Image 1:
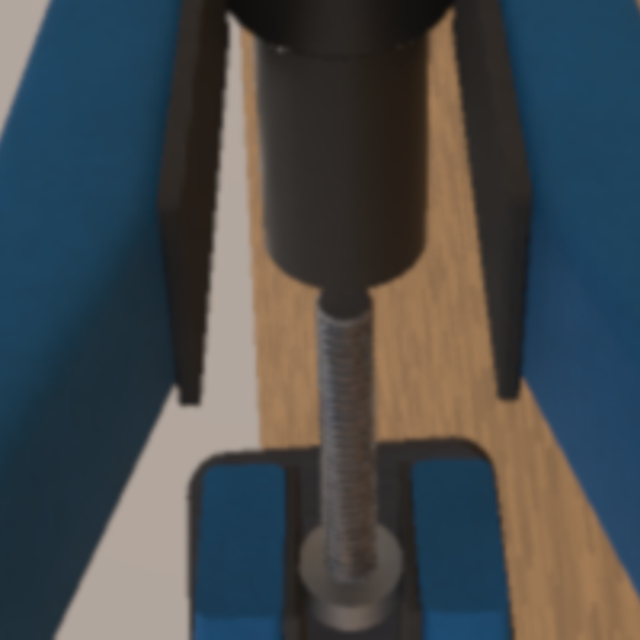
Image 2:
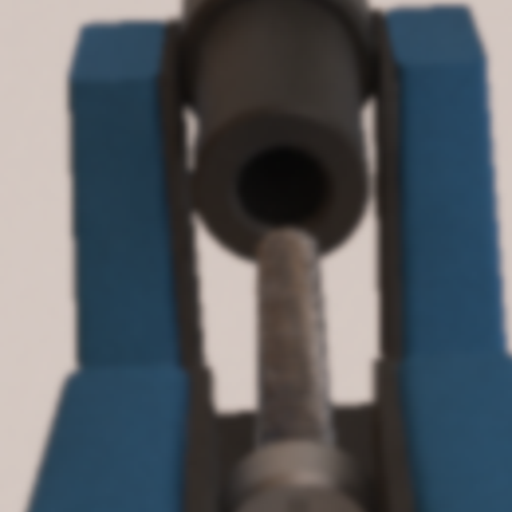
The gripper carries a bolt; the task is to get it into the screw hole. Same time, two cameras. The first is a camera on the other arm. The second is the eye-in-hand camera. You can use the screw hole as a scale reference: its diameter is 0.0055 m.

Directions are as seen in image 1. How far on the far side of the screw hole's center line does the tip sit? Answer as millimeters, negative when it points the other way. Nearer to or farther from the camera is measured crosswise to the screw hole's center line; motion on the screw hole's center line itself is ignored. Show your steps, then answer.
Image 1: tip at (344, 300), screw hole at (345, 237)
Image 2: tip at (288, 257), screw hole at (281, 191)
Let g be the gap along the axis, d the offset away from image 1's camera, and s the offset to the right in image 1
s ≈ -0.2 mm
In image 1 it looks 4.0 mm out along the axis: 0.74 g - 0.67 d = 4.0
In image 2 it looks 3.9 mm out along the axis: 0.43 g - 0.9 d + 0.01 s = 3.9
Solving: g = 2.6 mm, d = -3.1 mm
So: -3.1
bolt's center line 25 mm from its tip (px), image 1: (350, 555)
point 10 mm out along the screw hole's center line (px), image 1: (348, 347)
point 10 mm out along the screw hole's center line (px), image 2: (284, 269)
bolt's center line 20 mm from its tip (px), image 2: (295, 442)
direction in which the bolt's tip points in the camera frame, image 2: [-0.02, -0.51, 0.86]
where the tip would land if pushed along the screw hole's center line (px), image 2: (287, 237)
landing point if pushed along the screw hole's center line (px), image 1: (343, 270)
